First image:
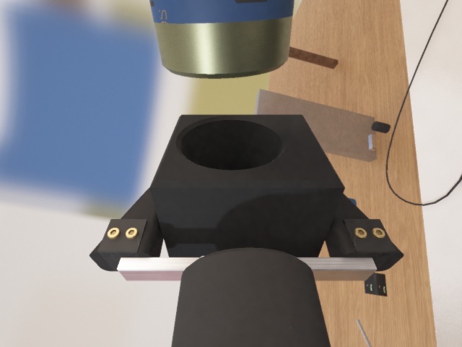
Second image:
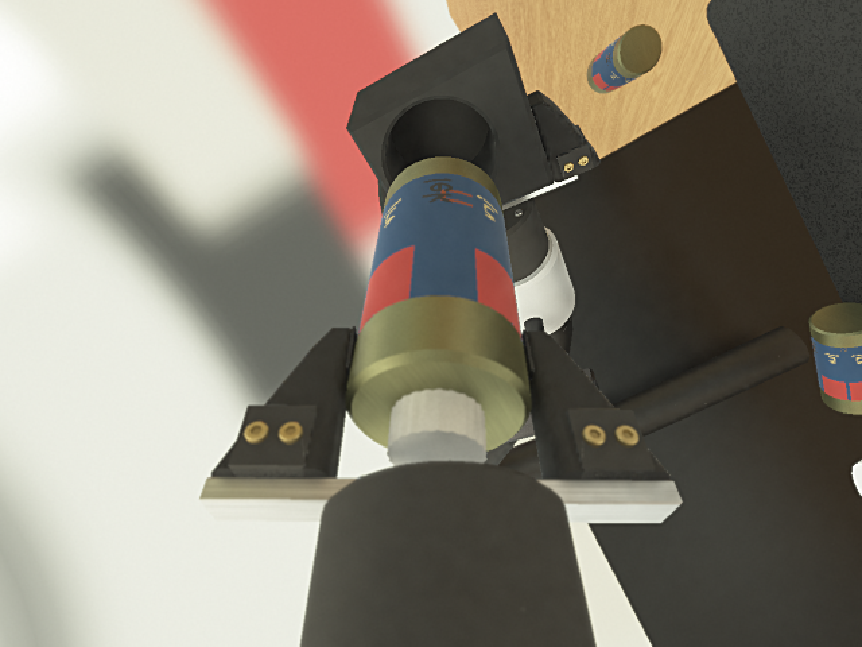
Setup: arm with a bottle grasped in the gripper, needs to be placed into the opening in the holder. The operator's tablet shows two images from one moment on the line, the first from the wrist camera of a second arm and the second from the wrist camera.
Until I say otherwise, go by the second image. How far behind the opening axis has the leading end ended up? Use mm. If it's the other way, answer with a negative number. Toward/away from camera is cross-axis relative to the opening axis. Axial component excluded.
6

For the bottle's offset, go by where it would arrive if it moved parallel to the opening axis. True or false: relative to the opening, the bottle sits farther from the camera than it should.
True

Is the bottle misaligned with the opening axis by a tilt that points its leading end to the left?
No

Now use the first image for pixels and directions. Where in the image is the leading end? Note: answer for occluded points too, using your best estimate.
(225, 63)

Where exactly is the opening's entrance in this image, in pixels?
(231, 137)

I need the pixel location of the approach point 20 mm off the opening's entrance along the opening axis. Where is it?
(231, 100)

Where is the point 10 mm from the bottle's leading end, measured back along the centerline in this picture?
(224, 35)

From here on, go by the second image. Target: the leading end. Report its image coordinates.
(443, 211)

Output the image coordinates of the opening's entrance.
(440, 159)

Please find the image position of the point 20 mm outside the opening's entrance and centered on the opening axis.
(441, 179)

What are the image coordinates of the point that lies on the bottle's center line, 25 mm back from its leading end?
(442, 244)

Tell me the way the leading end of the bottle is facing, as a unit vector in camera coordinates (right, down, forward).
[0.03, -0.72, 0.69]

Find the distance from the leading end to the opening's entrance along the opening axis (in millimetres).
38

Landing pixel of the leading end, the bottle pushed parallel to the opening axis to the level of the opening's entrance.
(441, 171)

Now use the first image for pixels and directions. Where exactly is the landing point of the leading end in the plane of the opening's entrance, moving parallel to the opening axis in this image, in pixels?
(226, 142)

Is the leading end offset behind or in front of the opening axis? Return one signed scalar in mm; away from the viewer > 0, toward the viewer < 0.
-5

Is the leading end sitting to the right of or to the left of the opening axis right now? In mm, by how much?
3 mm left

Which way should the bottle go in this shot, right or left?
It should go right.
